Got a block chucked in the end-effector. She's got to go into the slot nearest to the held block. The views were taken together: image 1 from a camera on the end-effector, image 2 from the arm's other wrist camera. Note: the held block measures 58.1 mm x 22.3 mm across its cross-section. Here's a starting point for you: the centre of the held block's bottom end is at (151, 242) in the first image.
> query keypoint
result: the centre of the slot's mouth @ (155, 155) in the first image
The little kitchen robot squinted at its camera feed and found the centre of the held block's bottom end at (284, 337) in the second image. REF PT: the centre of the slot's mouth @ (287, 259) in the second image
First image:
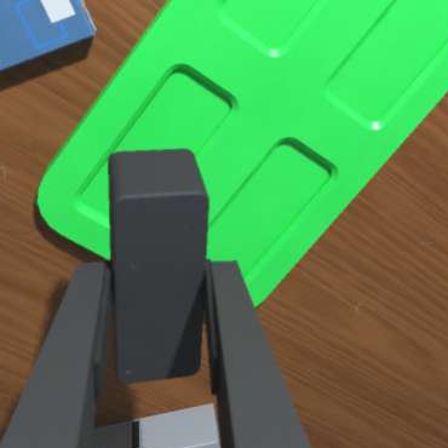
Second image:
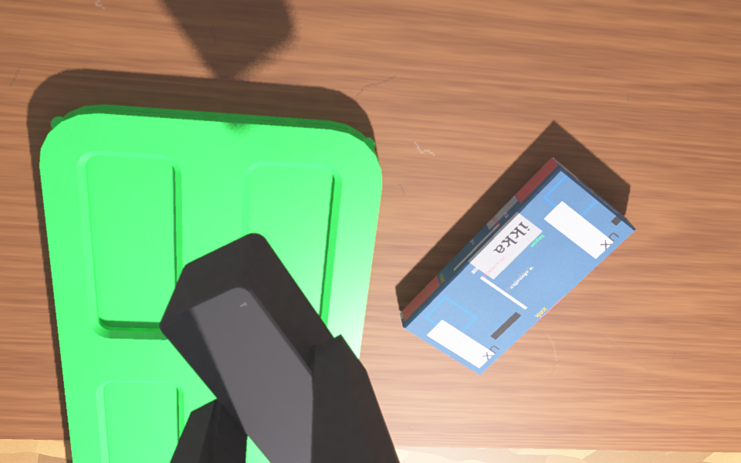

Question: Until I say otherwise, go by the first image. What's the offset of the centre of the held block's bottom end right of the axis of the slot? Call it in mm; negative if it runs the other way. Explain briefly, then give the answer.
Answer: Leading end at (151, 242), slot at (155, 155)
Gap along the axis ≈ 45.3 mm
Pushed straight in, it lands at (148, 169)
Its miss has a component of 7.0 px left
Scale that way ≈ 3.01 px/mm
Offset = 7.0 / 3.01 = 2.3 mm
Answer: -2.3

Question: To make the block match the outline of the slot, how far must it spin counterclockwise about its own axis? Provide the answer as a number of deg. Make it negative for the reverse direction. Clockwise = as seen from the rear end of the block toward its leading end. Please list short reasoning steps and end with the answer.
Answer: Across its leading end, its midline runs from (111, 245) to (189, 239)
Matched to the slot, that would run from (118, 226) to (182, 257)
So it's rolled about 35° counterclockwise
Answer: -35

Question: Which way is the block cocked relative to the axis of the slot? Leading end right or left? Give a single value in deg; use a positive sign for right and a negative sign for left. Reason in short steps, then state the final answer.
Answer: Leading end at (151, 242)
20 mm back along its center line: (159, 289)
If it were straight, that would be at (152, 286)
The difference has a component of 6.8 px right
At about 4.08 px/mm, that's 6.8 / 4.08 = 1.7 mm
Its rear end leans asin(1.7 / 20) = 5° that way, so its leading end points left
Answer: -5

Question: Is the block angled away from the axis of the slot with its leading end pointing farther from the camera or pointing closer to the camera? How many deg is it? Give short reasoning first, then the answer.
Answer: If it were straight, the block would be seen about 32° from end-on
It's seen about 36° from end-on
Its rear end leans 36 - 32 = 4° farther from the camera, so its leading end points closer to the camera
Answer: Closer, 4 degrees

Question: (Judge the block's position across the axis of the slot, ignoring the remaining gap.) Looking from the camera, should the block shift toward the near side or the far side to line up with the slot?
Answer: Near side

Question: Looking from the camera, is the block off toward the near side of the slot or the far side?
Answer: Far side
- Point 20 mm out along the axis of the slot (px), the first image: (156, 182)
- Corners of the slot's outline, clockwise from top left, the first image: (178, 64), (237, 105), (134, 236), (74, 203)
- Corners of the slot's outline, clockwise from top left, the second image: (250, 166), (336, 172), (319, 339), (244, 337)
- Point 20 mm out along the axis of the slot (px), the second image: (287, 297)
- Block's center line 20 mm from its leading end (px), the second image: (274, 392)
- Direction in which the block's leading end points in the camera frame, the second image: [0.00, -0.48, 0.88]
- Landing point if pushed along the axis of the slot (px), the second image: (284, 243)

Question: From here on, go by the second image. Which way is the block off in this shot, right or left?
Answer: It's off to the left.
